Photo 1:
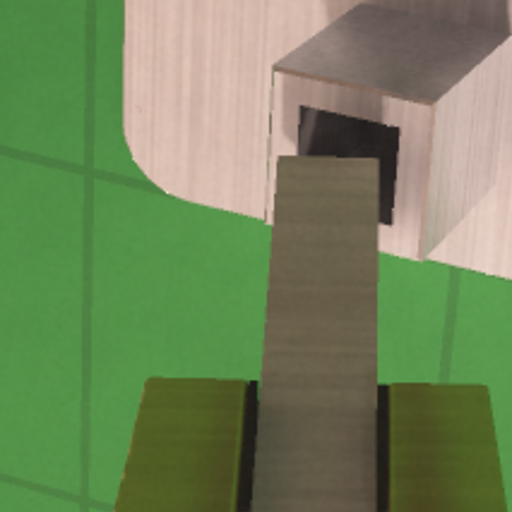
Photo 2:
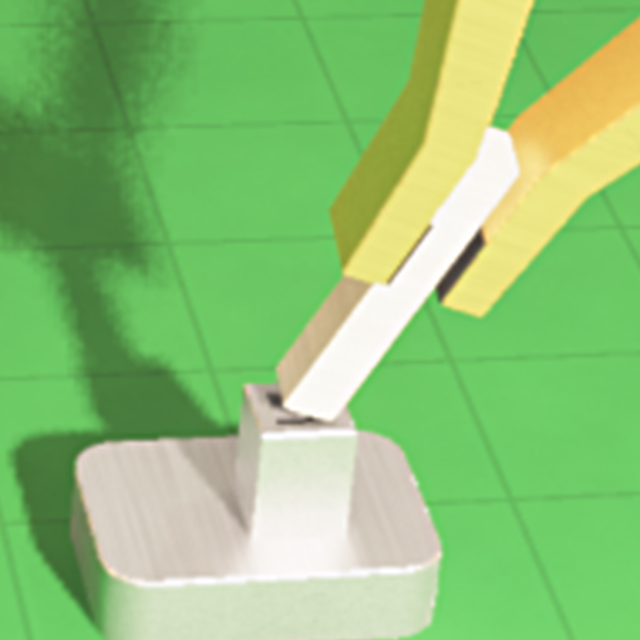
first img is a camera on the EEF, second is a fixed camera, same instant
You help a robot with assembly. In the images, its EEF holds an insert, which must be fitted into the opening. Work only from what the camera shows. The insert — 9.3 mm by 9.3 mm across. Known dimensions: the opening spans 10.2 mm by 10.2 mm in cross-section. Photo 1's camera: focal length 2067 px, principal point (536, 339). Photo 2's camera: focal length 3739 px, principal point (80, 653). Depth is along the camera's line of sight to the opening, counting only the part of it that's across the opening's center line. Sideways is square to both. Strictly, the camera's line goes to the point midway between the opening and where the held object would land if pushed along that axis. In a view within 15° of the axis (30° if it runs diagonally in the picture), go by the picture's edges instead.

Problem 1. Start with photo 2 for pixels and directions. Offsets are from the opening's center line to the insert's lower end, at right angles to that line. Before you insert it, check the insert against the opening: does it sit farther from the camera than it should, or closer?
Closer
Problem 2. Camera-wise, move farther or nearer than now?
Farther
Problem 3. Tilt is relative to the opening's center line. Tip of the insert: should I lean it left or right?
Right.
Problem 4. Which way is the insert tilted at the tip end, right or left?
Left
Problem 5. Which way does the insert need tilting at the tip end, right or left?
Right
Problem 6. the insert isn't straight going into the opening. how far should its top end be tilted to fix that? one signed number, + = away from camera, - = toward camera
+7°
